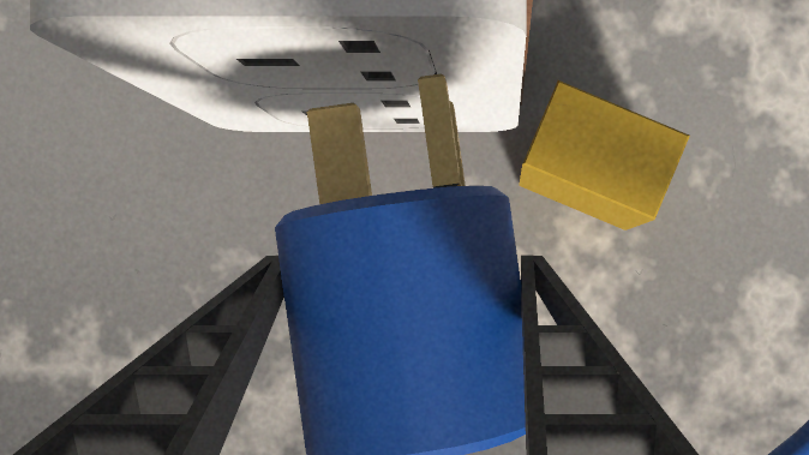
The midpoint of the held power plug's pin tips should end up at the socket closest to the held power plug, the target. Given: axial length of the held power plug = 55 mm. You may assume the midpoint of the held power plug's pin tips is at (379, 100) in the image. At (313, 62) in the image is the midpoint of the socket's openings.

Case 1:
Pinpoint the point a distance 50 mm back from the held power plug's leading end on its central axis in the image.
(422, 407)

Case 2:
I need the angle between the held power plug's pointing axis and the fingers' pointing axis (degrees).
64 degrees

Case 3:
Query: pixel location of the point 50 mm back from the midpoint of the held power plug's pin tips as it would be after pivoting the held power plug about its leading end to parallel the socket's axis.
(378, 410)

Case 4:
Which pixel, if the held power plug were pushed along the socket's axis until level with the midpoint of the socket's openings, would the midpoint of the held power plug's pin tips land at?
(379, 54)

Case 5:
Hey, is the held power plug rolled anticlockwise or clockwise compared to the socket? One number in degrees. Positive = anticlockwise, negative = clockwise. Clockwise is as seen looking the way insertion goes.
0

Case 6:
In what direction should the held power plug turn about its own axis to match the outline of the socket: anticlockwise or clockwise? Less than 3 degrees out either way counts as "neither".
neither

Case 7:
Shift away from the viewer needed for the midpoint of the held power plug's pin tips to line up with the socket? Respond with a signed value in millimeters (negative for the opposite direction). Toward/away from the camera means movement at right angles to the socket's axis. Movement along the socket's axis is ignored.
7.5

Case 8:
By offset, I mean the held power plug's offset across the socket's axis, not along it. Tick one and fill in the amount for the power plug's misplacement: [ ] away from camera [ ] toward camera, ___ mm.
Toward camera, 7.5 mm

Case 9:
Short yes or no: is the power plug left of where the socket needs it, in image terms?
No

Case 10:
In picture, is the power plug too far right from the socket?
Yes
